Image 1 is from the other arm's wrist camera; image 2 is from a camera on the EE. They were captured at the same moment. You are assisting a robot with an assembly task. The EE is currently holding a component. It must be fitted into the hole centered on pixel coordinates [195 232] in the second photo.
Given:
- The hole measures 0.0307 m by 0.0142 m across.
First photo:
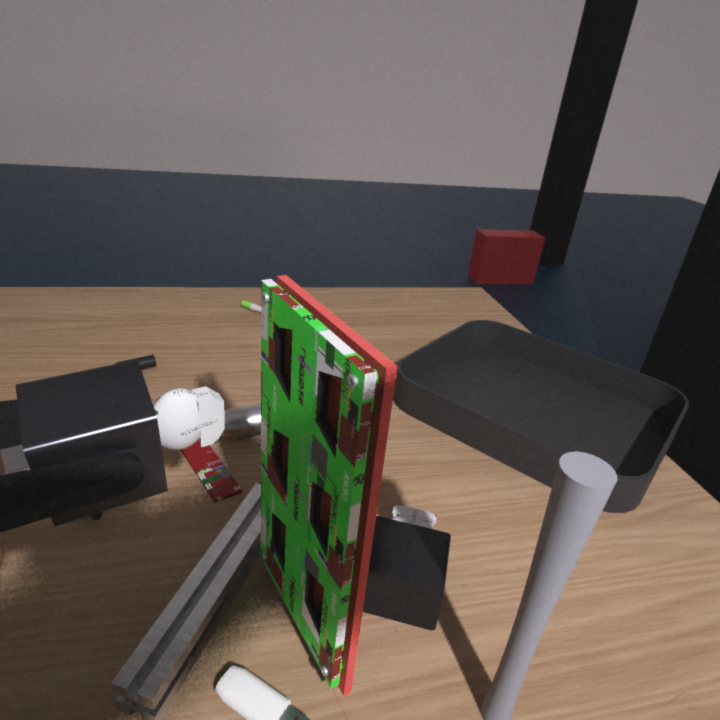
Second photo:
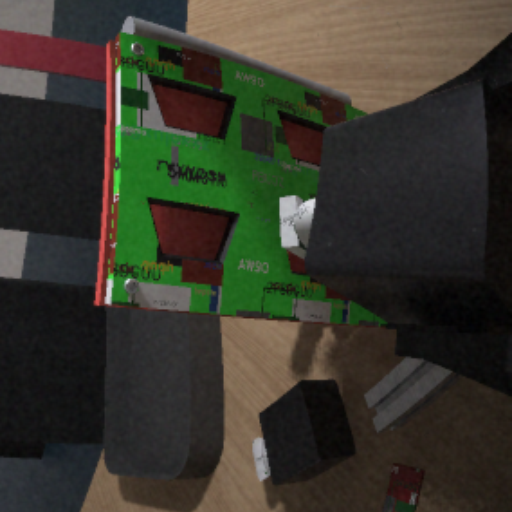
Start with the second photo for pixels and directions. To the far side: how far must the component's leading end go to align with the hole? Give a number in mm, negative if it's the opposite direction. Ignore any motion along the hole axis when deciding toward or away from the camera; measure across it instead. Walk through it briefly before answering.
The second photo: tip at (296, 239), hole at (195, 232)
The first photo: tip at (221, 409), hole at (282, 358)
Let g be the gap along the axis, d the offset away from the second photo's camera, and s the offset downward in the second photo
s ≈ 5.9 mm
In the second photo it looks 28.0 mm out along the axis: 0.52 g + 0.85 d - 0.03 s = 28.0
In the first photo it looks 27.6 mm out along the axis: 0.93 g + 0.11 d + 0.35 s = 27.6
Solving: g = 25.4 mm, d = 17.6 mm
So: -17.6
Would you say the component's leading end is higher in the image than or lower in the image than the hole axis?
lower
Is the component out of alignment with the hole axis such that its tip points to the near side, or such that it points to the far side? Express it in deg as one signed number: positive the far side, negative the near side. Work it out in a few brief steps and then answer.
Tip at (296, 239)
50 mm back along its center line: (460, 230)
If it were straight, that would be at (455, 218)
The difference has a component of 4.8 px to the far side
At about 2.05 px/mm, that's 4.8 / 2.05 = 2.3 mm
Its rear end leans asin(2.3 / 50) = 3° that way, so its tip points to the near side
So: -3
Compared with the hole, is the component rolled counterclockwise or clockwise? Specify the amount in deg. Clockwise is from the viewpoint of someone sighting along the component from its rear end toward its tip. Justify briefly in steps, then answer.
Across its tip, its midline runs from (294, 251) to (299, 226)
Matched to the hole, that would run from (296, 252) to (297, 226)
So it's rolled about 13° clockwise
So: clockwise, 13 degrees
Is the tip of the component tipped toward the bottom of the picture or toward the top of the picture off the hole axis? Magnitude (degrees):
up, 3 degrees
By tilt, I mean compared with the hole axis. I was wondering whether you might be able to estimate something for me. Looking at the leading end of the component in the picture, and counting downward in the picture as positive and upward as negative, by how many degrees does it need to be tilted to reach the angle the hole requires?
+3°
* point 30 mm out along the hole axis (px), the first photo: (209, 373)
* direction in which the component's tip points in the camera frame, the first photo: [0.87, -0.22, 0.44]
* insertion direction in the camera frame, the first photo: [0.85, -0.18, 0.49]
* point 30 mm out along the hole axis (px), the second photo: (256, 220)
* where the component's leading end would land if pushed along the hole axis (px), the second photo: (243, 245)
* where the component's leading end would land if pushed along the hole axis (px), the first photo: (280, 395)
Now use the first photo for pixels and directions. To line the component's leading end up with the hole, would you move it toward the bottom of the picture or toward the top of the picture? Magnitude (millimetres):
up, 14.5 mm
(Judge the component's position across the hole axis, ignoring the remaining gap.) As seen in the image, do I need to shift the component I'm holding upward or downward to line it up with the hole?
upward
